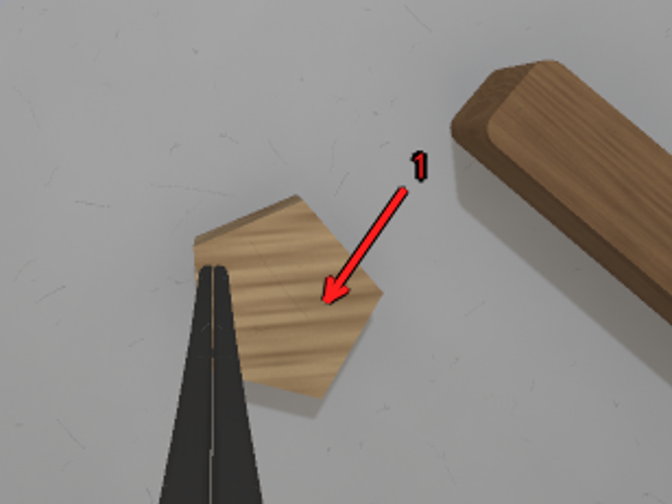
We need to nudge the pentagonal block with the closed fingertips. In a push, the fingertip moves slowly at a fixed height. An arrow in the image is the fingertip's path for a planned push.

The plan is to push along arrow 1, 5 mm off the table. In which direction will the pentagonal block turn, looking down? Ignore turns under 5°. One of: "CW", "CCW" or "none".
CW
